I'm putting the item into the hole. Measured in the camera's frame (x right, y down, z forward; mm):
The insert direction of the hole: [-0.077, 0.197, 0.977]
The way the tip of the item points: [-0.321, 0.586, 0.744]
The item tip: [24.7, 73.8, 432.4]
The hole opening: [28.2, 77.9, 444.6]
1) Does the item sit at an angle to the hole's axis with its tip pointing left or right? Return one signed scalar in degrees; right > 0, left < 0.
-15

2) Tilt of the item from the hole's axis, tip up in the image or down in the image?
Down

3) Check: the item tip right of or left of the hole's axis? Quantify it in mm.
4.5 mm left

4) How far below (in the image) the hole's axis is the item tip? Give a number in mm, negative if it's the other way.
-1.6
